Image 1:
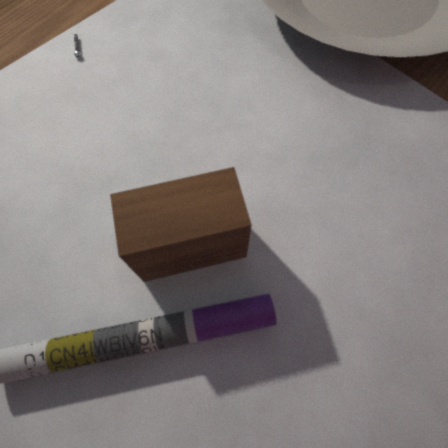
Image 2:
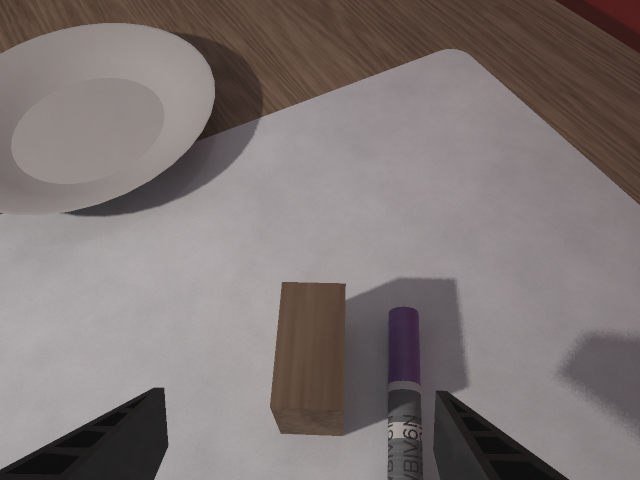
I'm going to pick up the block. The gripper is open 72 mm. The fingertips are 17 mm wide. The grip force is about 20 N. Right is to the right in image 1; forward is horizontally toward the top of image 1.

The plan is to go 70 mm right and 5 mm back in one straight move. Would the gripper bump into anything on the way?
No
